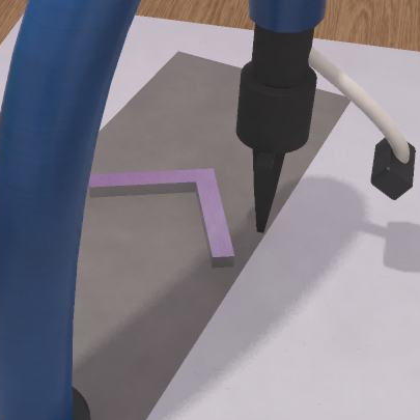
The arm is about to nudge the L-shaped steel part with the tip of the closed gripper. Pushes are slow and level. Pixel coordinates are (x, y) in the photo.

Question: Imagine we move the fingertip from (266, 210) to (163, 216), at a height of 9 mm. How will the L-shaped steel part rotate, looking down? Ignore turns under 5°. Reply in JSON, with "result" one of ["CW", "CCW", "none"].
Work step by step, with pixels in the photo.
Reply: In the photo, it goes mostly left.
The center of mass is at (180, 200).
The push's line passes below the center of mass.
Pushing left, below the center of mass, turns it clockwise.
Answer: {"result": "CW"}
